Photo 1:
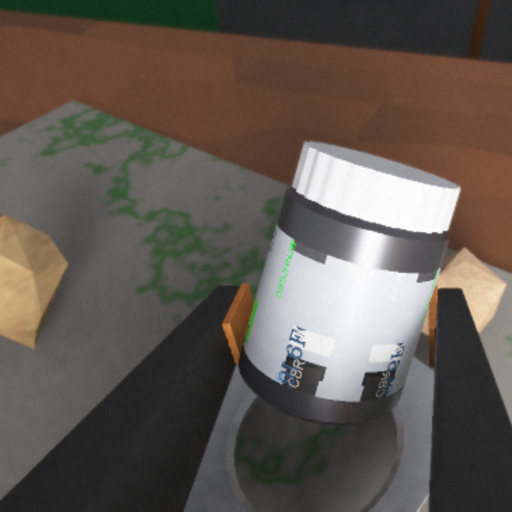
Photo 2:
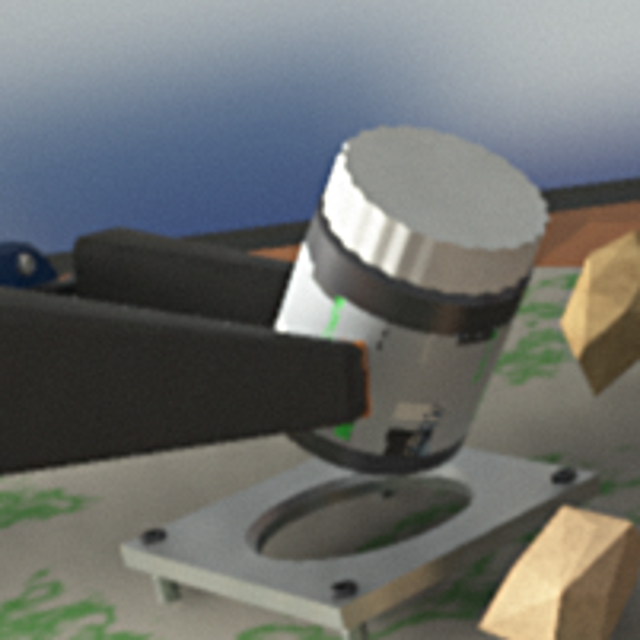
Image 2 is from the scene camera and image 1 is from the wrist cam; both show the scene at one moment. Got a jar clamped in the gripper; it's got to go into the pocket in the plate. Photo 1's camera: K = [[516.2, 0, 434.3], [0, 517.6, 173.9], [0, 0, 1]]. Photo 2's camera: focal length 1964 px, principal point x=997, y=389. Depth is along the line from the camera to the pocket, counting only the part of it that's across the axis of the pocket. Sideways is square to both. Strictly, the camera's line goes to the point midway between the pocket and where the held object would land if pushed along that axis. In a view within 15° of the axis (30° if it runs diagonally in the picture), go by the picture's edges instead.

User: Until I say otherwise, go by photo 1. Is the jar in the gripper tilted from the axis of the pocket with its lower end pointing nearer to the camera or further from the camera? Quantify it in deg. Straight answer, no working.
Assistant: Nearer, 31.7°
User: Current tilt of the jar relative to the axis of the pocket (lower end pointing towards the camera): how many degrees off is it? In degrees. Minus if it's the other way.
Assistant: 31.7
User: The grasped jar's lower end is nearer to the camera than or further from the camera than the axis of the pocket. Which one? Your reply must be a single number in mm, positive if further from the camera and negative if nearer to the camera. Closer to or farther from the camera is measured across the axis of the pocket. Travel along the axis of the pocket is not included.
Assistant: 5.3
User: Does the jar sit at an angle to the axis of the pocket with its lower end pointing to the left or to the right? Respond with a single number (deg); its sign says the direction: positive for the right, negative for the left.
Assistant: -15.6
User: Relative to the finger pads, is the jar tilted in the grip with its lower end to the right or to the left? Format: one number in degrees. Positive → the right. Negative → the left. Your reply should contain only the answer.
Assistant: -16.9
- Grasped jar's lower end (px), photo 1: x=320, y=378
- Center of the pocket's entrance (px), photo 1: x=318, y=434
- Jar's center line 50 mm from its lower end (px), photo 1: x=368, y=215
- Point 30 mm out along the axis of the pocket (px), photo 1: x=317, y=385
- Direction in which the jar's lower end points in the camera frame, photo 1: [-0.29, 0.95, 0.08]
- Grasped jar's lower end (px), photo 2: x=362, y=413
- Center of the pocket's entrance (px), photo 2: x=363, y=510
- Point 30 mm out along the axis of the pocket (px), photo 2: x=333, y=392
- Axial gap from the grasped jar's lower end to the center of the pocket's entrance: 24.2 mm
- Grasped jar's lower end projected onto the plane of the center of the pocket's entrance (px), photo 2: x=386, y=508
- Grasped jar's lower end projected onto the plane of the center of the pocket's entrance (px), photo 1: x=320, y=417
